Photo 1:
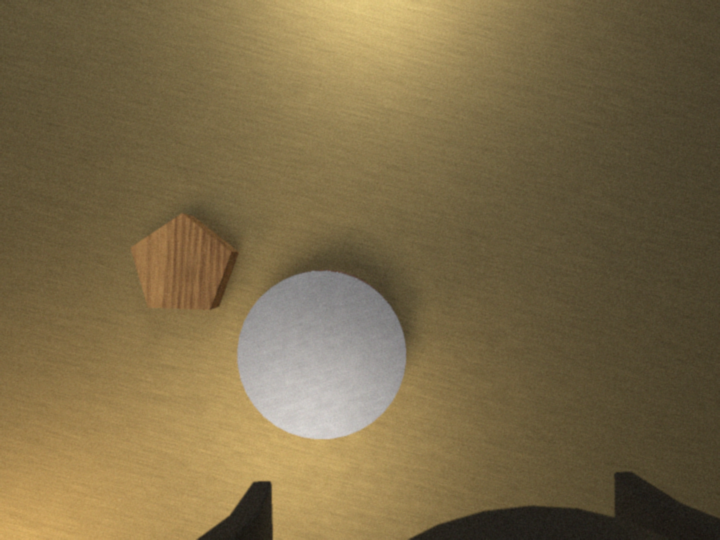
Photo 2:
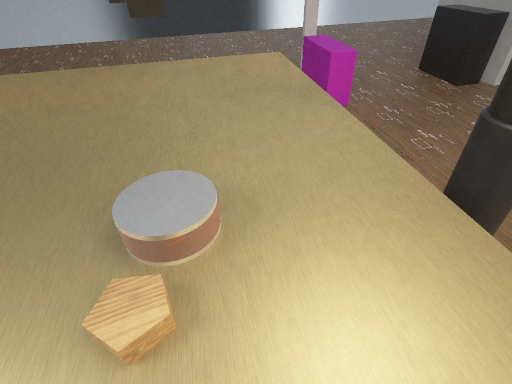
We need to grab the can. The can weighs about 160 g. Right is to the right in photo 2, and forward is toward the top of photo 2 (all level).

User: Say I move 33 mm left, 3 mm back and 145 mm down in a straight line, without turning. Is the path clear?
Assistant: No.
